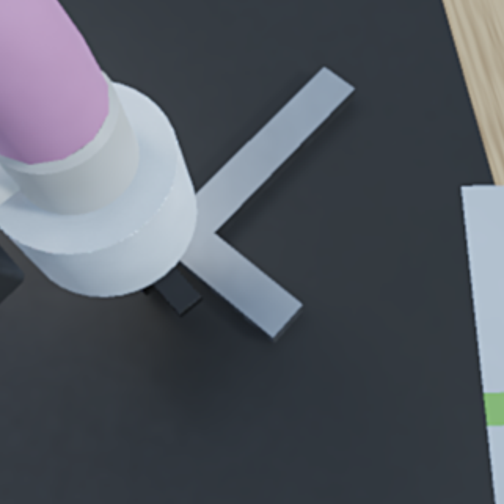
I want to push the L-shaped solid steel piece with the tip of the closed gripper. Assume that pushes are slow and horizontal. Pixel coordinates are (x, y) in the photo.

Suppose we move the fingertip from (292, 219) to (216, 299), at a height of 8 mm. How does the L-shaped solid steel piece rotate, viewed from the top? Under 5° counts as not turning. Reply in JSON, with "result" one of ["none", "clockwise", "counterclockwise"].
{"result": "clockwise"}
